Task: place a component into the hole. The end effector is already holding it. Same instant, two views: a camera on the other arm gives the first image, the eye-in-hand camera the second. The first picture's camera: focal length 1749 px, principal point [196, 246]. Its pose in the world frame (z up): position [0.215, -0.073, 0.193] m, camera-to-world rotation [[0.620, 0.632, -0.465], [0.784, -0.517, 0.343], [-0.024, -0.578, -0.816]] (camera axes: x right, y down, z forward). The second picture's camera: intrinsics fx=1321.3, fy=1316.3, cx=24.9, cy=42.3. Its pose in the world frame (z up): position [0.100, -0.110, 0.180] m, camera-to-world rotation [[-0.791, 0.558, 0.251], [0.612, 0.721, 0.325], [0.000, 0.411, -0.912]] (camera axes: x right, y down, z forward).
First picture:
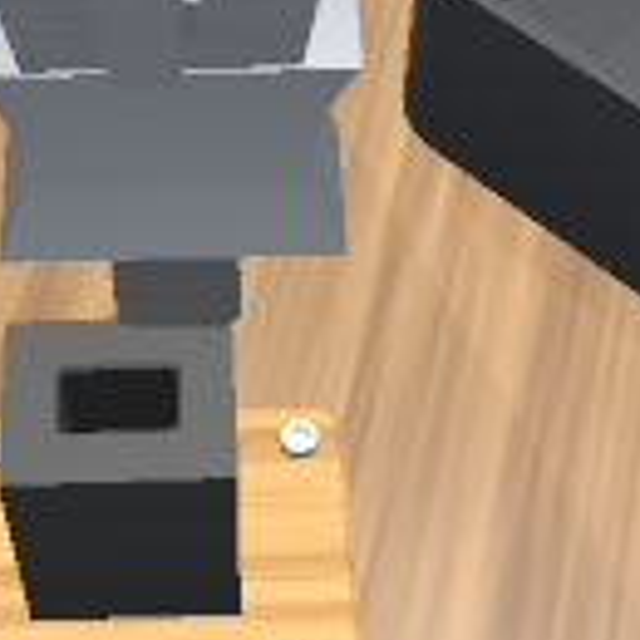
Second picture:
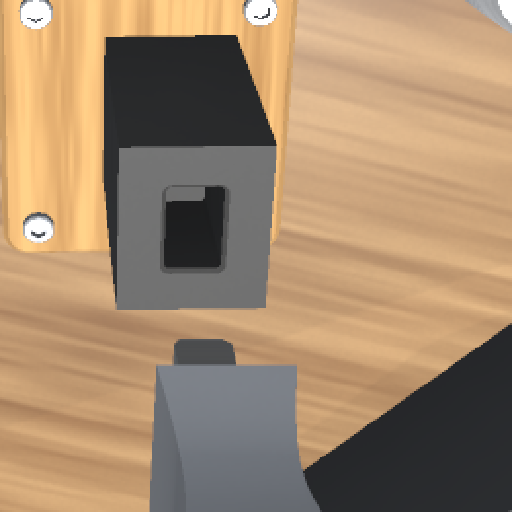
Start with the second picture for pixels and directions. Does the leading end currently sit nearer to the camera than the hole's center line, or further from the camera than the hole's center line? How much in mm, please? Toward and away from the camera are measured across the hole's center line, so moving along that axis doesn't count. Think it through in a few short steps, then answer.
The second picture: leading end at [198, 372], hole at [194, 230]
The first picture: leading end at [178, 302], hole at [117, 397]
Let g be the gap along the axis, d the offset away from the second picture's camera, and s the offset to the right in the second picture
s ≈ -2.8 mm
In the second picture it looks 15.6 mm out along the axis: 0.55 g + 0.84 d + 0.01 s = 15.6
In the first picture it looks 6.5 mm across the axis (right is positive): 1.0 d - 0.1 s = 6.5
Solving: g = 18.9 mm, d = 6.2 mm
Answer: 6.2 mm further
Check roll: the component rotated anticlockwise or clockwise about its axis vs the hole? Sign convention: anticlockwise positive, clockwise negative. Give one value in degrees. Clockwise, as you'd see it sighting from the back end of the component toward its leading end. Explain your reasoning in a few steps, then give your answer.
Across its leading end, its midline runs from [175, 372] to [221, 372]
Matched to the hole, that would run from [175, 372] to [221, 371]
So it's rolled about 1° clockwise
Answer: -1
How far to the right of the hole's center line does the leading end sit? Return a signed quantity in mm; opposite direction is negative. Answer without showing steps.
-2.8
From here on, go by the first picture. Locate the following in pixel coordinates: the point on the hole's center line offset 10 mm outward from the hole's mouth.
[111, 344]
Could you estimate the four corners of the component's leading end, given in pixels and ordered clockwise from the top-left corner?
[129, 280], [228, 277], [229, 326], [128, 328]
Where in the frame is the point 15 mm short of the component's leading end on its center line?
[173, 204]
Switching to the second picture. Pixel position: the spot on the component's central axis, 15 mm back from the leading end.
[216, 465]
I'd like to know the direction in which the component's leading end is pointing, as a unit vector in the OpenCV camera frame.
[0.00, -0.41, 0.91]
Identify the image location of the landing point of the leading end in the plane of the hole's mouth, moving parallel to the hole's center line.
[180, 275]
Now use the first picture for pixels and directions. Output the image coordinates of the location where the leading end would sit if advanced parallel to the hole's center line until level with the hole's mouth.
[185, 408]
